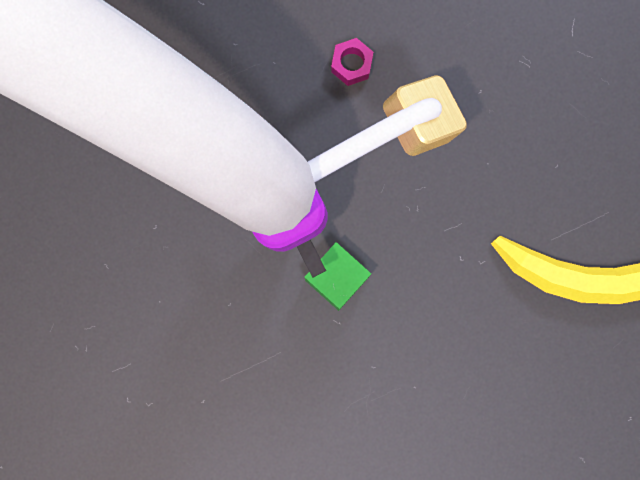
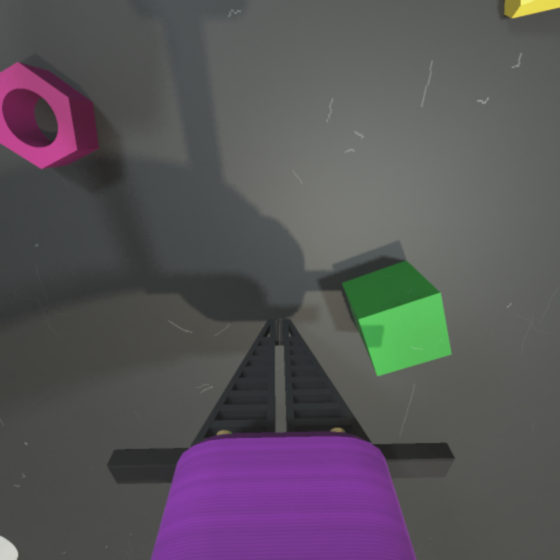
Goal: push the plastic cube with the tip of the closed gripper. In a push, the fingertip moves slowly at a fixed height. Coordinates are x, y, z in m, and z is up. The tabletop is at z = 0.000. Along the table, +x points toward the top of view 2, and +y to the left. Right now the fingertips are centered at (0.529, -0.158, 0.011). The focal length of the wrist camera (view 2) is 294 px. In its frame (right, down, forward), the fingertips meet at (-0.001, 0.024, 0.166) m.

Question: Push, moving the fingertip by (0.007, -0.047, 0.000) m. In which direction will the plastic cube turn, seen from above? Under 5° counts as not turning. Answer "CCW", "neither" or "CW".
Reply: neither

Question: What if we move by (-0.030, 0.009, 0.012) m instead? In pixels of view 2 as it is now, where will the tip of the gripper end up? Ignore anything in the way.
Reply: (264, 377)

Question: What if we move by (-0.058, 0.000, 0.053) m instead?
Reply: (280, 483)

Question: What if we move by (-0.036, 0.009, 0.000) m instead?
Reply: (263, 370)

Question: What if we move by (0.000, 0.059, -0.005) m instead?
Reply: (176, 318)
